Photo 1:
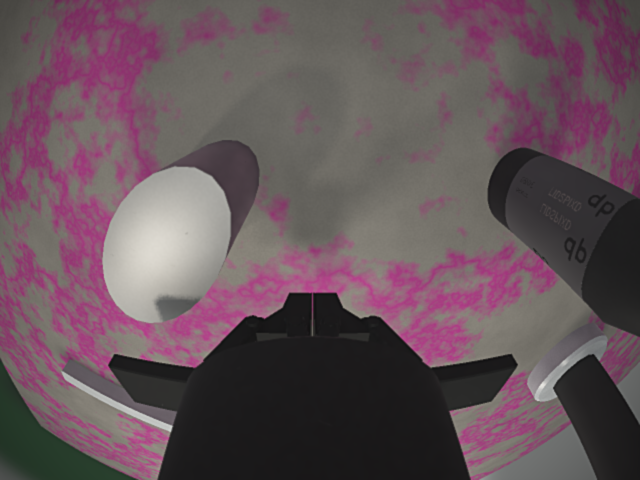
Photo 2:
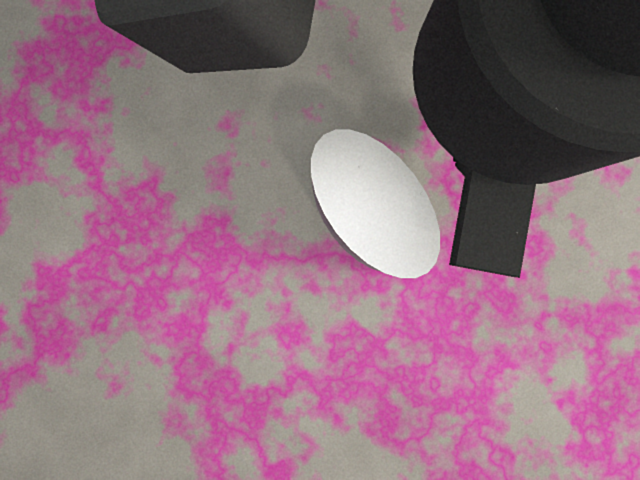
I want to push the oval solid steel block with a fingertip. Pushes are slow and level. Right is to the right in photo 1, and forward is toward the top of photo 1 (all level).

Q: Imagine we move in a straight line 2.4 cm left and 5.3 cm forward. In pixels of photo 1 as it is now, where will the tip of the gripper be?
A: [240, 178]

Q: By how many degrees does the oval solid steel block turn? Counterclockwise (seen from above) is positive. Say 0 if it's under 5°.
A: 30
